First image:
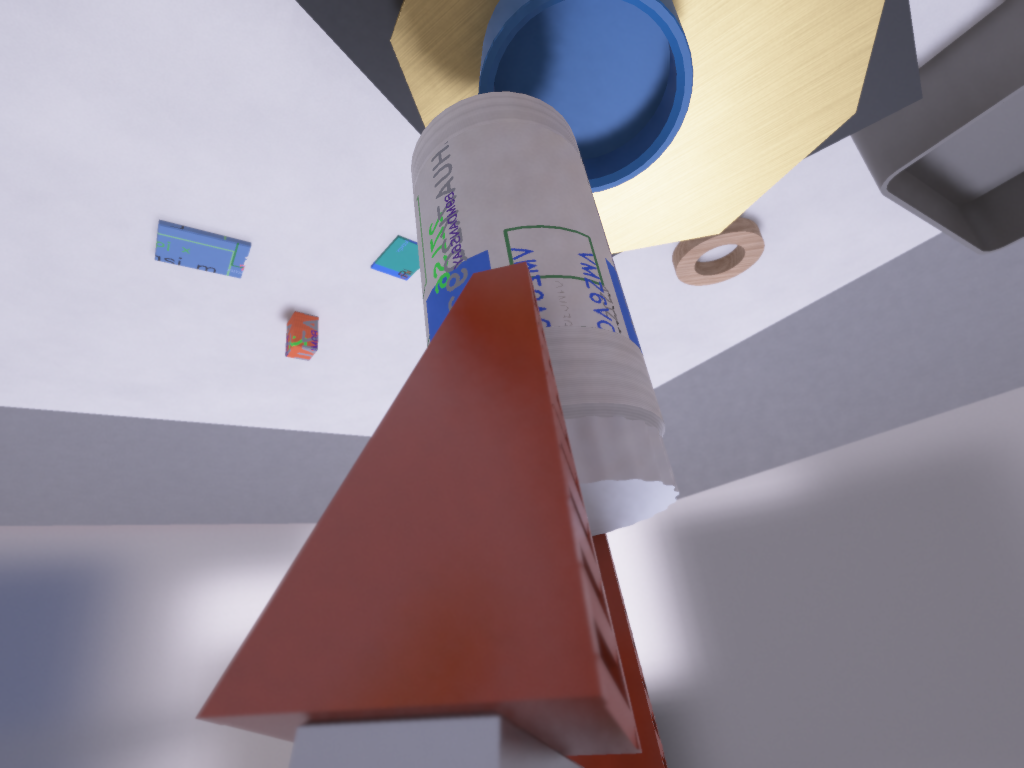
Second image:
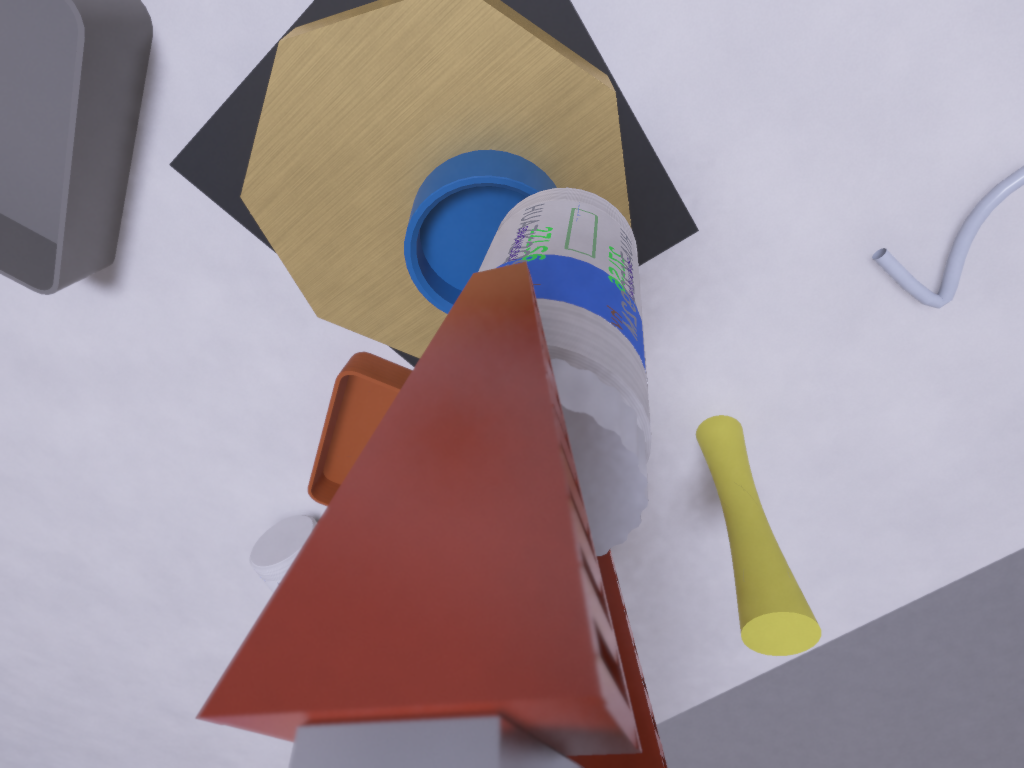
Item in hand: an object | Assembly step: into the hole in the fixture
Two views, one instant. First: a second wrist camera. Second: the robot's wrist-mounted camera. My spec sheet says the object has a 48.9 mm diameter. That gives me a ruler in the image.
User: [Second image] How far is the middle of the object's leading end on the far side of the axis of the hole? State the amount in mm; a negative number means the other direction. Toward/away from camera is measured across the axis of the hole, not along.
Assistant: -8.1
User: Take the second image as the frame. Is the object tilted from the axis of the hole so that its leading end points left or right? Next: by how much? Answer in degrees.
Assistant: right, 9°
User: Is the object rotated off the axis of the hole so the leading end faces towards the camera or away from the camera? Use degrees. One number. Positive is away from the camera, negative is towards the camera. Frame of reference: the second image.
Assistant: 8
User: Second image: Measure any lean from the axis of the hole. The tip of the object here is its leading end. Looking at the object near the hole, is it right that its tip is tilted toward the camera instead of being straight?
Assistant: No
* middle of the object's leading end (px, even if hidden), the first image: (494, 166)
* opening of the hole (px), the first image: (583, 104)
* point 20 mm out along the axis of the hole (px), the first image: (588, 141)
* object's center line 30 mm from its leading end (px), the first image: (509, 242)
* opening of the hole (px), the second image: (488, 258)
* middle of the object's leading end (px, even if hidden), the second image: (563, 258)
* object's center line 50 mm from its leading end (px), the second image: (549, 336)
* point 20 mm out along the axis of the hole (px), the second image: (487, 288)
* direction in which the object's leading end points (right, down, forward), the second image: [0.15, -0.60, 0.79]
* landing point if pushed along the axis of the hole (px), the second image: (560, 234)
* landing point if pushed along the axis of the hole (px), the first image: (496, 135)
